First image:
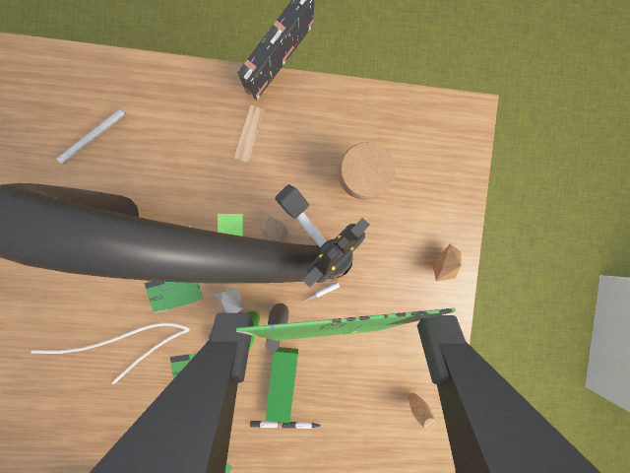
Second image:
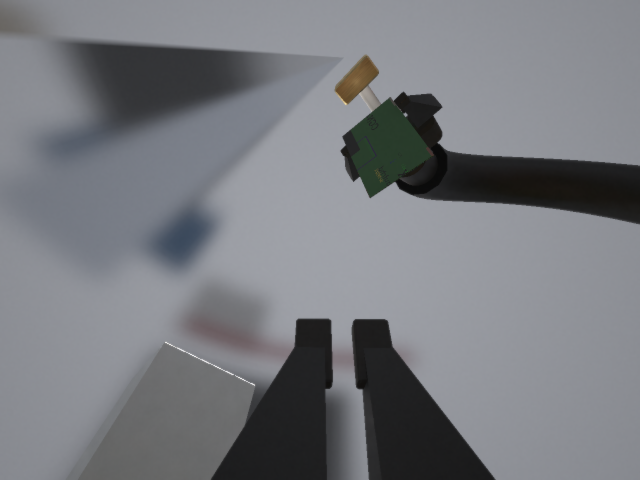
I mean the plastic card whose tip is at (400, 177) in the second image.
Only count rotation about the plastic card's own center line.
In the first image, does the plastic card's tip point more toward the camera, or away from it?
away
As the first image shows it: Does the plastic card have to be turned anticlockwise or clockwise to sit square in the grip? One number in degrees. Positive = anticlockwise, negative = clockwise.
-6
